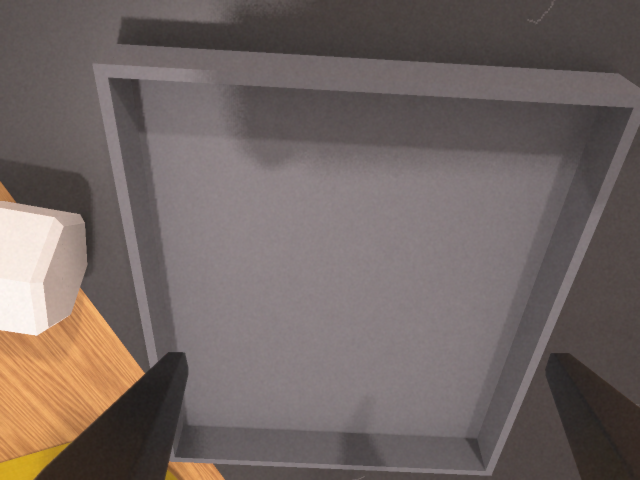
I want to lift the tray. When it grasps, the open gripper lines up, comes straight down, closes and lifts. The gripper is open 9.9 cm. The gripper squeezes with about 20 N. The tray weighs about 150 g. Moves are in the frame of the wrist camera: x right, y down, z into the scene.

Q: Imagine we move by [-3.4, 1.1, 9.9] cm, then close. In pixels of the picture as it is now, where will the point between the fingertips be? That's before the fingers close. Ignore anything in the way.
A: [274, 335]

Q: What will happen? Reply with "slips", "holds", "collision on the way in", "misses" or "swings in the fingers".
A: collision on the way in
